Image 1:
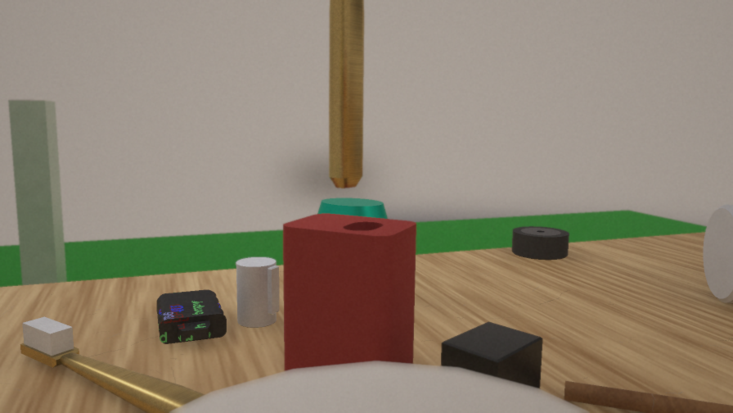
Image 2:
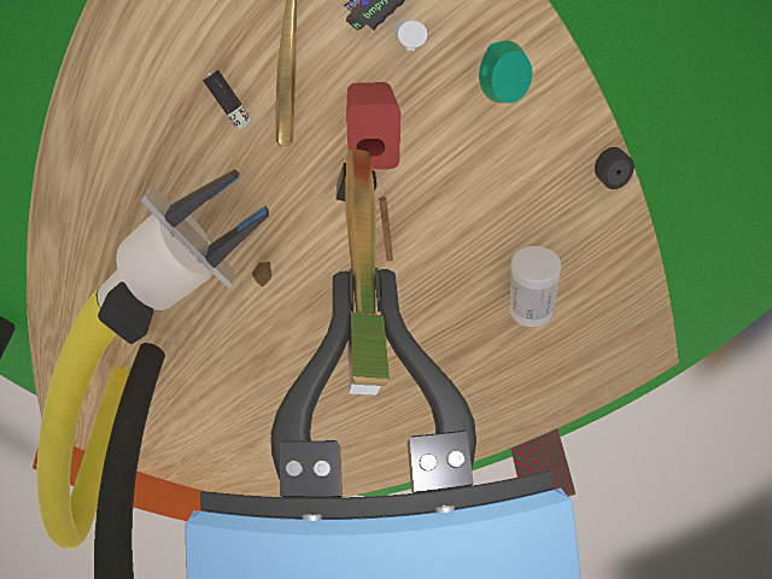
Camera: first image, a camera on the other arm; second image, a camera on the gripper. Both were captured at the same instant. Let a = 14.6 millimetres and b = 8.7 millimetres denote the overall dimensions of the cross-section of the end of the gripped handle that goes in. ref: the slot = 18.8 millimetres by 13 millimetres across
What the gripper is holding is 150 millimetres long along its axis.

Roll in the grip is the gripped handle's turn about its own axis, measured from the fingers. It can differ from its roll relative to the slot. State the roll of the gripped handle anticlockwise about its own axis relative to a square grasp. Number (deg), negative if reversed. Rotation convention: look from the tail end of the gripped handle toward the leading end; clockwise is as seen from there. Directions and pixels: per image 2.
-13
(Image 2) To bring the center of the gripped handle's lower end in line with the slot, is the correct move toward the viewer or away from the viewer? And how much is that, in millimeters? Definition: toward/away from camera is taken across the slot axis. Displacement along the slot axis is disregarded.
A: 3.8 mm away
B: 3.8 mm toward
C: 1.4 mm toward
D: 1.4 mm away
A
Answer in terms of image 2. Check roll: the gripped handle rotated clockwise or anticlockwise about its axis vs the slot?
clockwise
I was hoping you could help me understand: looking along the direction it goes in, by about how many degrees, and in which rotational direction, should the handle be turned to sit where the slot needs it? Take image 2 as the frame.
13° counterclockwise
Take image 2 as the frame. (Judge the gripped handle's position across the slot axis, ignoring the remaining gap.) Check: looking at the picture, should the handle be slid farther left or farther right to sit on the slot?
Farther right
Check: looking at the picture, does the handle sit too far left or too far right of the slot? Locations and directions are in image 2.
Too far left
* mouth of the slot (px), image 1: x=363, y=226
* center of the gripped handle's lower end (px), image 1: x=346, y=186
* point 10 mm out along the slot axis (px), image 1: x=363, y=200
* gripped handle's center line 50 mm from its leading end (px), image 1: x=346, y=47
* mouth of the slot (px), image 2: x=370, y=147
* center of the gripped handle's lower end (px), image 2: x=358, y=153
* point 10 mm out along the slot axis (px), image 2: x=371, y=154
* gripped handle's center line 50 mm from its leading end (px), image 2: x=360, y=196
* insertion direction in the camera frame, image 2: [-0.07, -0.72, 0.69]
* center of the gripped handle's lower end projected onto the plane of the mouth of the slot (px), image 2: x=357, y=143
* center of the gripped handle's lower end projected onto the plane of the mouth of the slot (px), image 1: x=345, y=229
